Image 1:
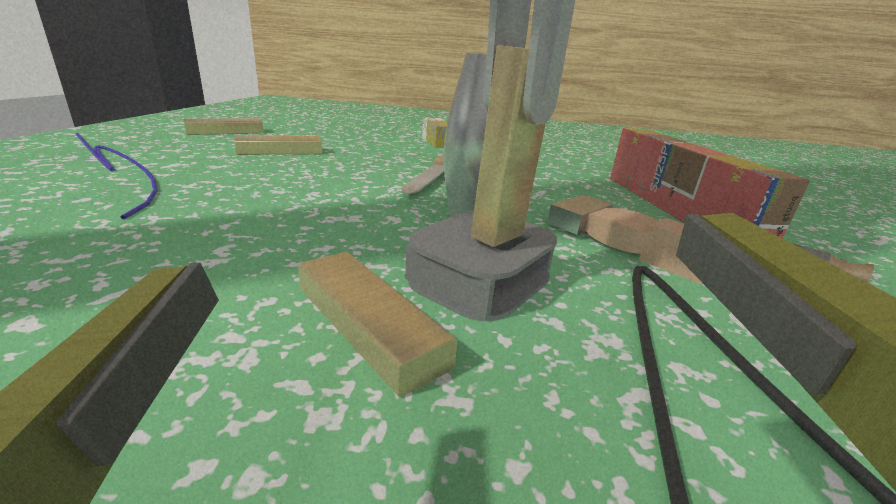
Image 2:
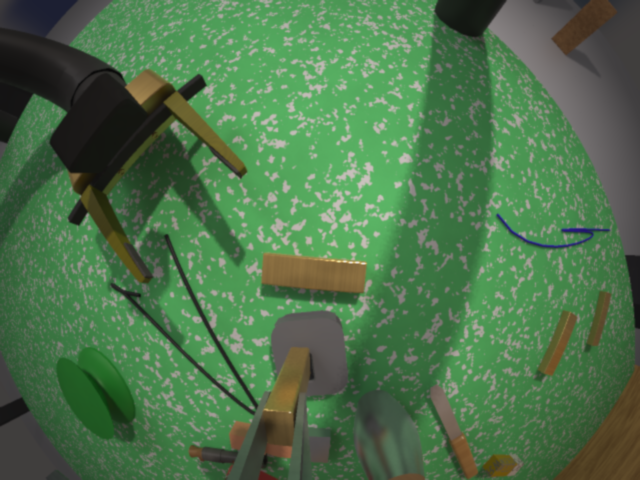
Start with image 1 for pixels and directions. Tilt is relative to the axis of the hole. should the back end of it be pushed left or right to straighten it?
left

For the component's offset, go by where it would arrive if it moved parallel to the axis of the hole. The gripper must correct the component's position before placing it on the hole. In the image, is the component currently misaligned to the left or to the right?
To the left

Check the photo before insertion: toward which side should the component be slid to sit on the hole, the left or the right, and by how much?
The right, 3 mm

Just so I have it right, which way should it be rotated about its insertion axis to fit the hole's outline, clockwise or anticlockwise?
Anticlockwise

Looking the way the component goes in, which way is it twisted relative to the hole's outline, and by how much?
Clockwise, 6°

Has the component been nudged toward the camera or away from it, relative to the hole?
Toward it
